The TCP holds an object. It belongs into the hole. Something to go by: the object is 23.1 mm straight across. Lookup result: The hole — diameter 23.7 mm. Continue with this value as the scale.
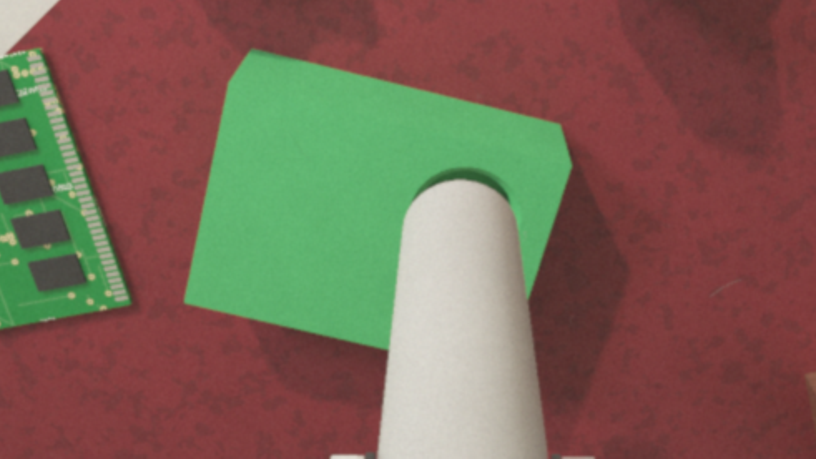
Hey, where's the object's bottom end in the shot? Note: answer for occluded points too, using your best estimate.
(460, 227)

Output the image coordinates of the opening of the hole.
(464, 217)

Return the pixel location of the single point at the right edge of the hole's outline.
(512, 217)

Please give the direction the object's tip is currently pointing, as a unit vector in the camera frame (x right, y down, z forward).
[0.02, -0.28, 0.96]

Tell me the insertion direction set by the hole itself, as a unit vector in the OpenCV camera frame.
[0.02, -0.28, 0.96]

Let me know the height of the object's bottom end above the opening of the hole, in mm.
36.2 mm

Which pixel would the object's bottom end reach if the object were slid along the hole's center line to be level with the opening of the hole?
(459, 150)

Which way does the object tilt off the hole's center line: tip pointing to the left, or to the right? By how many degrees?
0.0°

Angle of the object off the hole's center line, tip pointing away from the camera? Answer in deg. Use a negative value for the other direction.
0.0

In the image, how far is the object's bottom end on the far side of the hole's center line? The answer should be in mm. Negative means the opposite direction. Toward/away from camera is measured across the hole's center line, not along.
-18.3

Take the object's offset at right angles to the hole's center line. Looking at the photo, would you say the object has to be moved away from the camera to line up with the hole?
Yes
